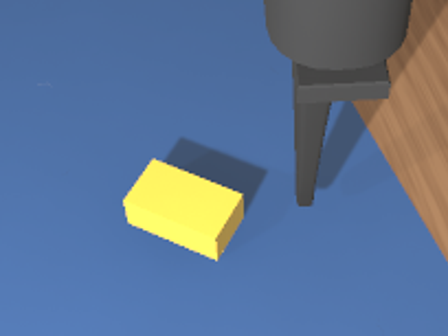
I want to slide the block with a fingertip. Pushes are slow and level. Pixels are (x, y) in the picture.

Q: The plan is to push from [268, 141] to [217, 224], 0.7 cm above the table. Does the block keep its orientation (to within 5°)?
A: No.
